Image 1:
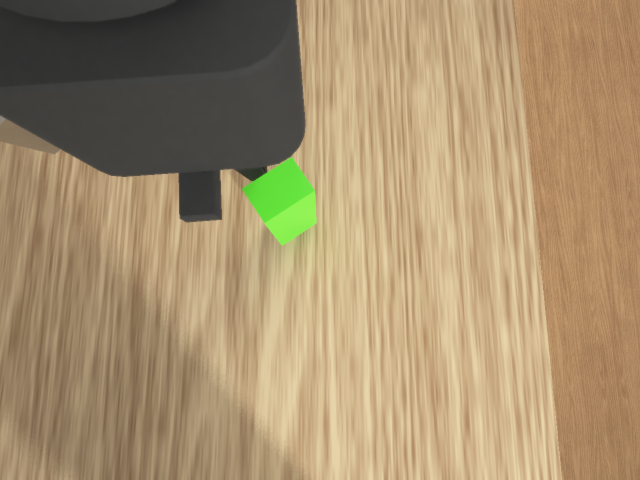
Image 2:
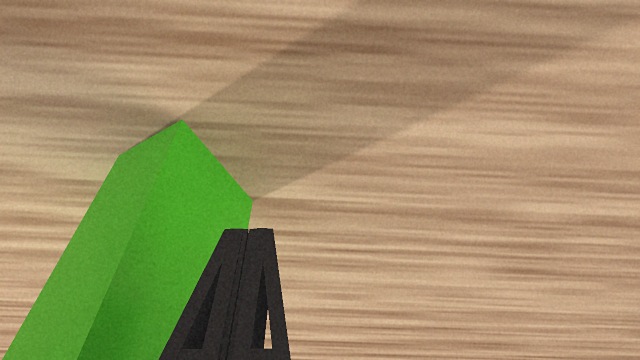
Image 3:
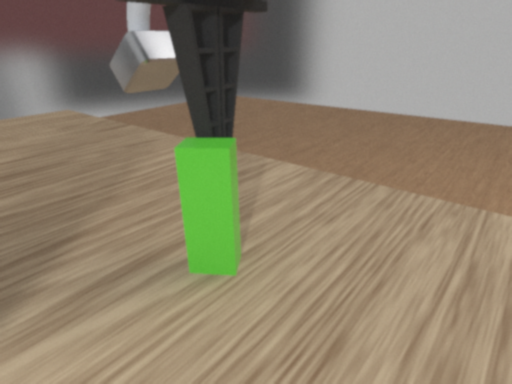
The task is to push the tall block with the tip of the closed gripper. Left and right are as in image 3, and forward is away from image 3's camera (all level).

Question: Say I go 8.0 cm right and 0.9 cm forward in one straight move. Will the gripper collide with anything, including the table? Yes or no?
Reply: No
